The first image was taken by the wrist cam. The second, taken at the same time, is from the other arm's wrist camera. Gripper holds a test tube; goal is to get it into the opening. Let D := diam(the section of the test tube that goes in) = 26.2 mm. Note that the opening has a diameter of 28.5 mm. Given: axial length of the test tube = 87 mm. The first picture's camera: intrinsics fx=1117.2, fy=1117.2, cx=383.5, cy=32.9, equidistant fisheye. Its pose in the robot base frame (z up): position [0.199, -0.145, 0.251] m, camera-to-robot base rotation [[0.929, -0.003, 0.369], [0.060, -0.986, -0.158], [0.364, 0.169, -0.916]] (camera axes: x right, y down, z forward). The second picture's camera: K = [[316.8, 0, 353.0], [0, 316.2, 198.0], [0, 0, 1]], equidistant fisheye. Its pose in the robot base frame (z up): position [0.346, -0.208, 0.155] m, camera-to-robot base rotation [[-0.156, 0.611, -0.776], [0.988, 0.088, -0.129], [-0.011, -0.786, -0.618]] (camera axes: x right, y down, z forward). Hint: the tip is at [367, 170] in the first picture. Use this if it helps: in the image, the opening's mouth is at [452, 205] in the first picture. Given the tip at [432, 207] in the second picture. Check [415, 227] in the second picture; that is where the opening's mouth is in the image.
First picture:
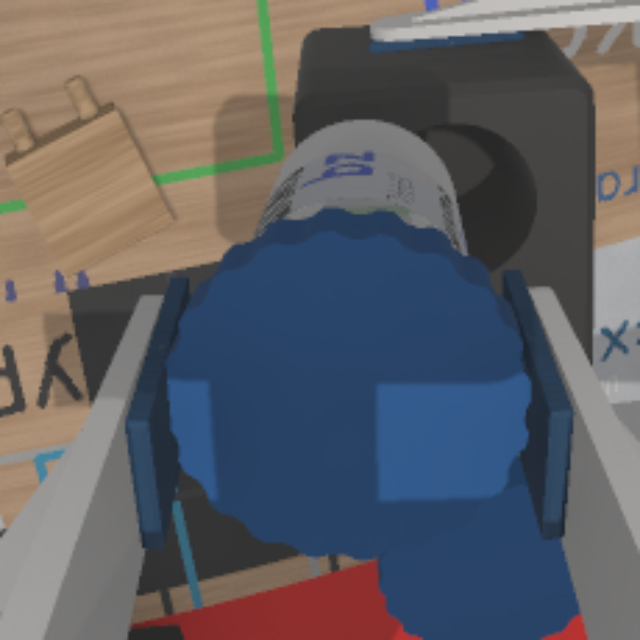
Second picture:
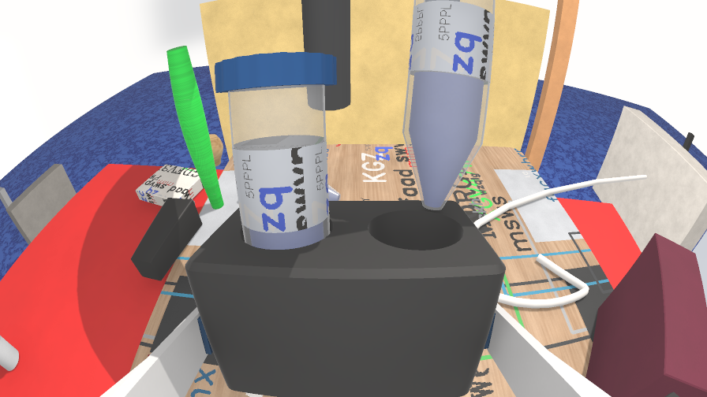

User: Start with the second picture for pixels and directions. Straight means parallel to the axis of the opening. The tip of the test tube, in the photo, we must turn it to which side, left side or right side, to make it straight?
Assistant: right
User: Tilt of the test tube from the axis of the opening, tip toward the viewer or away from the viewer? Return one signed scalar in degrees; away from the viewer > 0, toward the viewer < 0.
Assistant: -4
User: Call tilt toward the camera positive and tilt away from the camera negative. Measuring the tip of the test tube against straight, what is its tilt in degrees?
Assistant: +4°
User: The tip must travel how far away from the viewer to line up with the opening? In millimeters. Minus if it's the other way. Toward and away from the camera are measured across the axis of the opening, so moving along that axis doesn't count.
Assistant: -15
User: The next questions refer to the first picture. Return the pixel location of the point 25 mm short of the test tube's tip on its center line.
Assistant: [363, 212]
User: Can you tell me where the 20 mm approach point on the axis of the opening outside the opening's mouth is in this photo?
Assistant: [466, 253]
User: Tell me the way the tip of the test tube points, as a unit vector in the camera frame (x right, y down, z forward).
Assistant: [0.01, -0.12, 0.99]
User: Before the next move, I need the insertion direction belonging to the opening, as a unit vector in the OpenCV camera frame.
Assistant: [-0.04, -0.22, 0.98]
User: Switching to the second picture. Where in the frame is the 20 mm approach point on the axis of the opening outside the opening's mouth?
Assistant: [419, 160]
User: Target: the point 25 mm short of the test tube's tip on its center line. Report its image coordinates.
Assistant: [443, 133]
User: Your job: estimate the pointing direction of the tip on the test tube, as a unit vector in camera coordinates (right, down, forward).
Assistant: [-0.08, 0.95, 0.29]
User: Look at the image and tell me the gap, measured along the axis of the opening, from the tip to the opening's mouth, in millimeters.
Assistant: 1
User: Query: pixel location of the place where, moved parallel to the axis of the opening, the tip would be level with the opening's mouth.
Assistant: [432, 210]
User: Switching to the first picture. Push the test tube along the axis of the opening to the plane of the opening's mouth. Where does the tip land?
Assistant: [367, 167]
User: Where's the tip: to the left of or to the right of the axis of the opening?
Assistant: Left
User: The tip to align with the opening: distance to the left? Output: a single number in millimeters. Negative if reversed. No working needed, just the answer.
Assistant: -13
